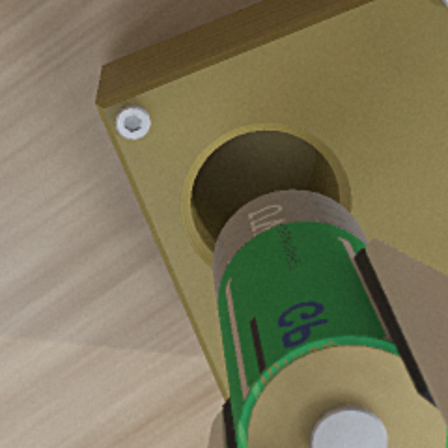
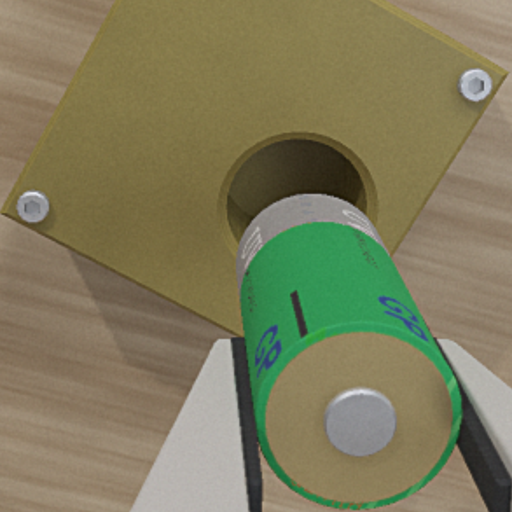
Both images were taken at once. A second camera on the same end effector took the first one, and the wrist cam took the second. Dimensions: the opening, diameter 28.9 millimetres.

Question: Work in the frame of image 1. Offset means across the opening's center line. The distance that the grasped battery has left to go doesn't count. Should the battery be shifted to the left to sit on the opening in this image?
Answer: Yes

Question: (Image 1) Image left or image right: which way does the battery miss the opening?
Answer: Image right

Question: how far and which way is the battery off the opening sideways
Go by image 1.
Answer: 1.0 mm right
